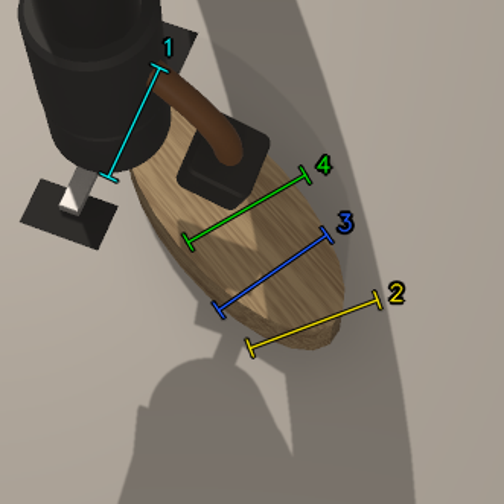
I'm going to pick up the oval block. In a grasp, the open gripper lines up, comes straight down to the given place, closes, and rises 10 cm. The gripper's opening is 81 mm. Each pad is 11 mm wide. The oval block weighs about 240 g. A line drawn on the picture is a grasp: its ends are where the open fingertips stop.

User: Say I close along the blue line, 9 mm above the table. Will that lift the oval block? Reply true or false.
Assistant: true
